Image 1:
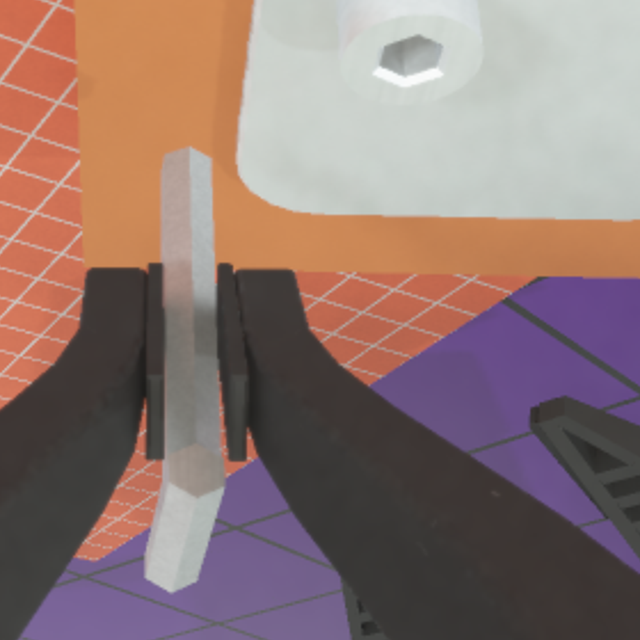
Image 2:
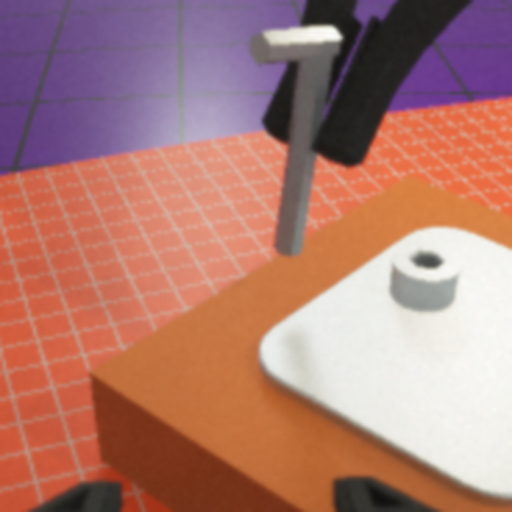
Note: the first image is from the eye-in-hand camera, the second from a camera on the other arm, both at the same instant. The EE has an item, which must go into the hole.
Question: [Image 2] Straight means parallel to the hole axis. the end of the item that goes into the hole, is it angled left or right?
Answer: left
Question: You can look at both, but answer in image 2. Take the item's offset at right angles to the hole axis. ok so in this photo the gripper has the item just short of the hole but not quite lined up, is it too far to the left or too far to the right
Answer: too far to the left
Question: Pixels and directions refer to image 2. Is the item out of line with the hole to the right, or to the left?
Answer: left
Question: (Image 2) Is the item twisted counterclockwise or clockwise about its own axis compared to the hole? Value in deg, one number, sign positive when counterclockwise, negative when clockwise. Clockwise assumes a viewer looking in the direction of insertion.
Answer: -6
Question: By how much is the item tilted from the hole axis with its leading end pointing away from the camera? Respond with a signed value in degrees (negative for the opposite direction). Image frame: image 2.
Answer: -8
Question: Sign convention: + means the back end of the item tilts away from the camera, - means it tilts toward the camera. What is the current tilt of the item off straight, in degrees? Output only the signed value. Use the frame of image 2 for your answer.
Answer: +8
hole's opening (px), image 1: (411, 61)
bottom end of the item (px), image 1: (185, 163)
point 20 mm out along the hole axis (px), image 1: (426, 218)
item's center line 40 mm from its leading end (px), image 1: (191, 444)
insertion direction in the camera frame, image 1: [0.03, -0.87, 0.48]
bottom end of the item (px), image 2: (287, 251)
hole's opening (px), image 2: (426, 259)
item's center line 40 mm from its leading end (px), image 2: (314, 68)
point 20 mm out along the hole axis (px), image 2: (437, 176)
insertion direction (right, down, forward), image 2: [0.02, 0.79, 0.61]
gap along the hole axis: 0.06 cm
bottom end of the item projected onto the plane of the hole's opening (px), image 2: (286, 253)
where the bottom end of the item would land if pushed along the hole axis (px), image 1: (185, 159)
